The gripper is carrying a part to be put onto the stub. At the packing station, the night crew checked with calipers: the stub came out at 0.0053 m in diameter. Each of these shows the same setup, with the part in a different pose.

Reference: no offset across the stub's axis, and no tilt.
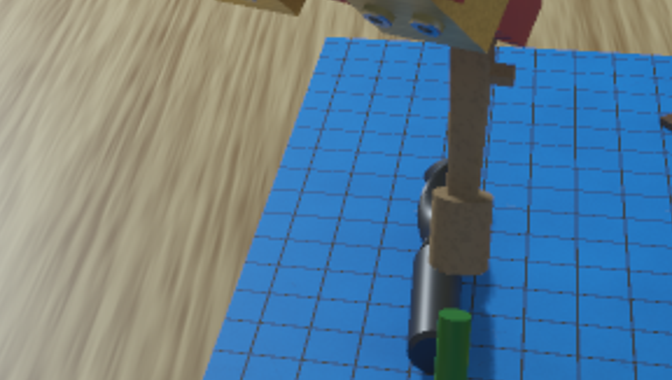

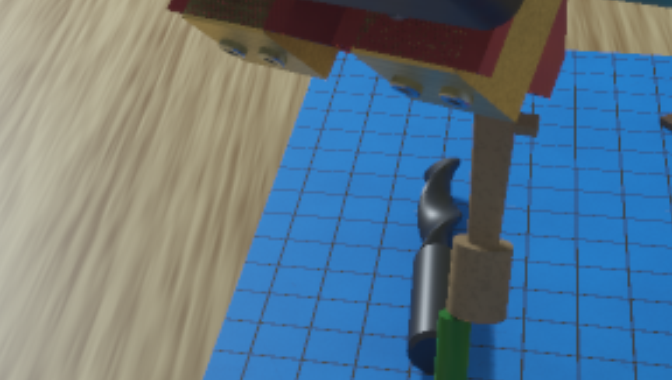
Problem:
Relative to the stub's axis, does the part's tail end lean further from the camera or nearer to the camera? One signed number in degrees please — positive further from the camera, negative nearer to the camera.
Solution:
2
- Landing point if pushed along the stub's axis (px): (476, 316)
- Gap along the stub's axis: 0 mm

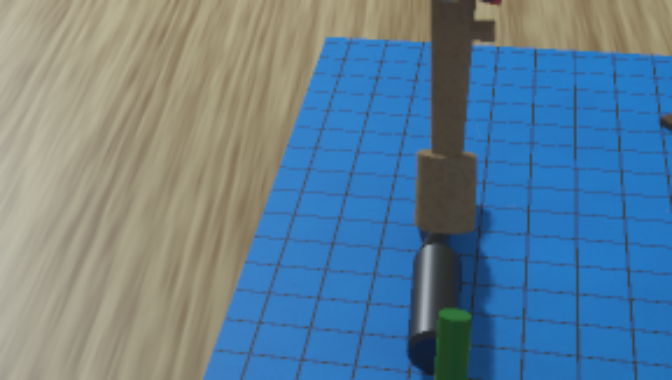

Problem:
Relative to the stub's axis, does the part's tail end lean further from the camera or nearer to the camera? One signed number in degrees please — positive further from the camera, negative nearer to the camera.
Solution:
5
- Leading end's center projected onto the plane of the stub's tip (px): (438, 314)
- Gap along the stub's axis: 15 mm
